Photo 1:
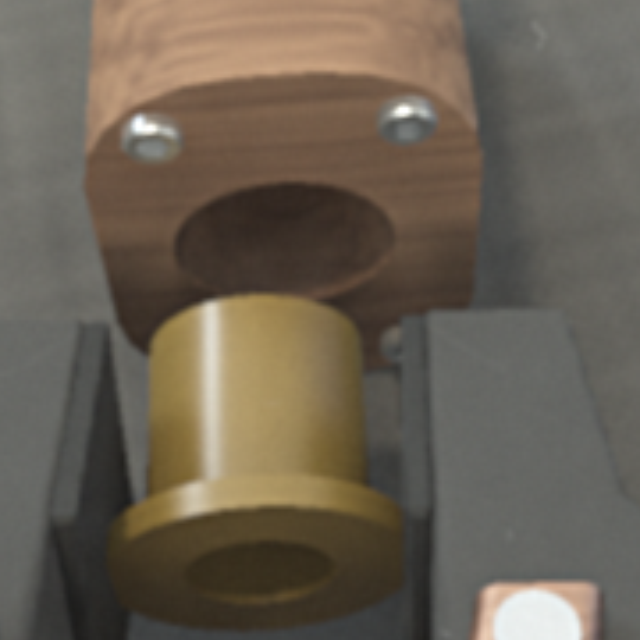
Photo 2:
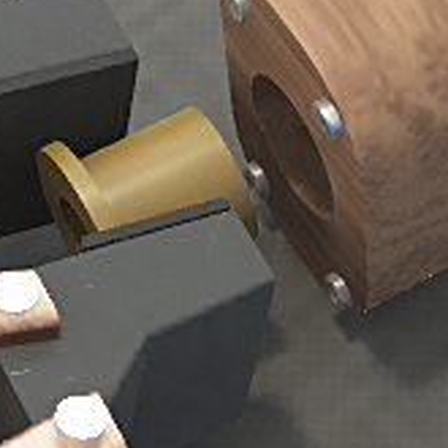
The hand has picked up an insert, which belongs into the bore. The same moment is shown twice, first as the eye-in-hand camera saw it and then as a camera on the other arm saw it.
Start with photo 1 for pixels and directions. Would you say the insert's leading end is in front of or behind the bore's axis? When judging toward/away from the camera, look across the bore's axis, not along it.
Behind

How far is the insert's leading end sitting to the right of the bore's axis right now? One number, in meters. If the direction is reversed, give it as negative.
-0.0024

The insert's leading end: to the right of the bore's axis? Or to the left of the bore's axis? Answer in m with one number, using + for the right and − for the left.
-0.0024

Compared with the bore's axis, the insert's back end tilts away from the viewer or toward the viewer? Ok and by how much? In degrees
0 degrees
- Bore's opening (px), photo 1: (285, 245)
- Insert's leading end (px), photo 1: (256, 350)
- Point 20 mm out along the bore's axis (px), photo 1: (296, 504)
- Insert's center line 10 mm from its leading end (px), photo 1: (258, 482)
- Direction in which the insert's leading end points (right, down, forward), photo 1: [-0.07, -0.72, 0.69]
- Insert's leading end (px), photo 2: (221, 173)
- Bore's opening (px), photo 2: (292, 147)
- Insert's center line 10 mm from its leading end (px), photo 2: (136, 215)
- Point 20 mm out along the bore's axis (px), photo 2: (122, 232)
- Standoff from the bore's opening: 0.0072 m
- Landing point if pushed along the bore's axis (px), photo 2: (281, 143)
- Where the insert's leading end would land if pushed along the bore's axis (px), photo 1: (253, 264)

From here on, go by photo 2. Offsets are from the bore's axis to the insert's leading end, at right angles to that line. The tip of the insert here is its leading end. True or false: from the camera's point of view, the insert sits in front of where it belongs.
False

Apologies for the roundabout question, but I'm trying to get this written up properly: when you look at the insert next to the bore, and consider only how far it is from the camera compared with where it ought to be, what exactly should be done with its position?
Move it closer to the camera
